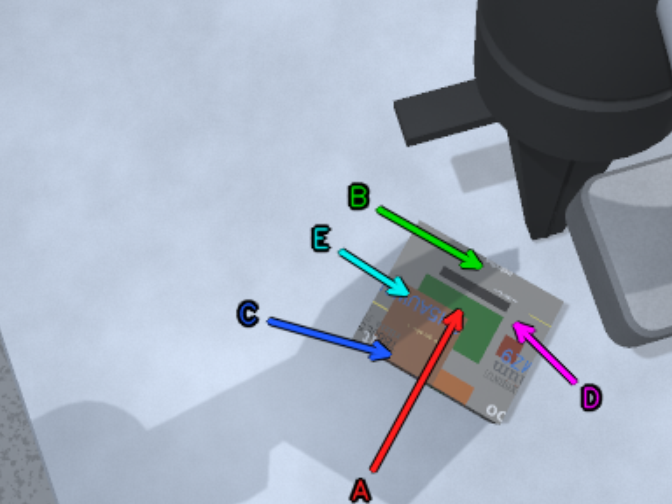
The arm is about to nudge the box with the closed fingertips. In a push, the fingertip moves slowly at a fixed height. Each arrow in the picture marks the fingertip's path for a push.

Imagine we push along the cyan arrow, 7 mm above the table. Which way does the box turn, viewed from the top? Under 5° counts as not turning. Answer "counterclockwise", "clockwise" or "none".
none
